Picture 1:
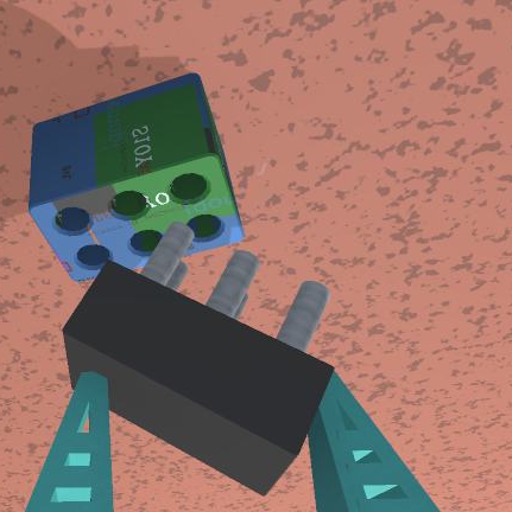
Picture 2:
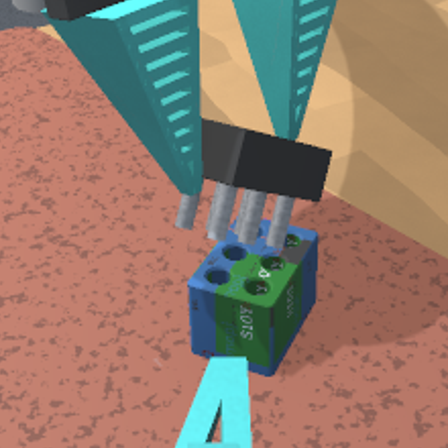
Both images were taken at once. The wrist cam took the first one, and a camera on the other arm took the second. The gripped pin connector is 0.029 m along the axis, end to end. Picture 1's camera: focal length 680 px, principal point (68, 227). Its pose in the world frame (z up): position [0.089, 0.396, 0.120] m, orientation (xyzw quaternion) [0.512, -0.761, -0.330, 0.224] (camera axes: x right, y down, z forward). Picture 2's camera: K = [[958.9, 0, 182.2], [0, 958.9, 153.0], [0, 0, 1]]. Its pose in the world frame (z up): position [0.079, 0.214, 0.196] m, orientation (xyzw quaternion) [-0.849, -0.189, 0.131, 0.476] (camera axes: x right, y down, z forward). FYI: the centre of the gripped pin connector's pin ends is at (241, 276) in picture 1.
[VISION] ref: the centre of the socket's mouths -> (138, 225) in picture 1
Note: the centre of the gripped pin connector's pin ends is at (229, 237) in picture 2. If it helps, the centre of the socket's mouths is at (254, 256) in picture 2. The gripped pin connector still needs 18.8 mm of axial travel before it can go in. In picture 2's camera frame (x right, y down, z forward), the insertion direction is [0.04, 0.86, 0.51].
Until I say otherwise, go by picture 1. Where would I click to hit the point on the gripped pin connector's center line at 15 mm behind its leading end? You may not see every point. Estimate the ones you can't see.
(205, 345)
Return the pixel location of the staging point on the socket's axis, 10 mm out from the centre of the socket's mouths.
(142, 263)
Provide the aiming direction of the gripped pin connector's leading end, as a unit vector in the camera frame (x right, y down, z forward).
[0.52, -0.73, 0.45]
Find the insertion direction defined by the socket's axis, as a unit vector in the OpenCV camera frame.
[0.00, -0.73, 0.68]
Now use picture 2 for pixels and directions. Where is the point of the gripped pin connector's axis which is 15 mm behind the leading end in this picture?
(243, 182)
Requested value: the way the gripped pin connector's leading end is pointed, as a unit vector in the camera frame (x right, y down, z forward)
[-0.24, 0.97, 0.03]
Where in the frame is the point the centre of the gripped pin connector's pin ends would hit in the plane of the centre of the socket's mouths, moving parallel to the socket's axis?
(230, 292)
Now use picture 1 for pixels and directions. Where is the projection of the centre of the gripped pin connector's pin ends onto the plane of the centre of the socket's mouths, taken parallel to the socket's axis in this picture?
(224, 201)
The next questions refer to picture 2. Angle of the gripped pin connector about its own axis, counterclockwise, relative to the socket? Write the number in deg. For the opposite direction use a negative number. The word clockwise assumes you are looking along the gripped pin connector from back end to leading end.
-21
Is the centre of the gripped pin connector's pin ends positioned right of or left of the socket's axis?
left
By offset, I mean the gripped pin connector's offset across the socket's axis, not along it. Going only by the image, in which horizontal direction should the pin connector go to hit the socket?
Rightward
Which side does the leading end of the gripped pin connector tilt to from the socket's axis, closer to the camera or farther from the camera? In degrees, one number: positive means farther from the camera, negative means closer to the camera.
-30
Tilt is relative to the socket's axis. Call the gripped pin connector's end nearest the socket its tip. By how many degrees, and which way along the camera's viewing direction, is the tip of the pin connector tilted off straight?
30° toward the camera
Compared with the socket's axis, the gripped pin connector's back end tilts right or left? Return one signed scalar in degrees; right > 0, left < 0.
15
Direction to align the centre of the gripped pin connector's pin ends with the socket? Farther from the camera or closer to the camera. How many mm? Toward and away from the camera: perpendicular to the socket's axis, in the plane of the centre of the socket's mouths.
16.1 mm farther
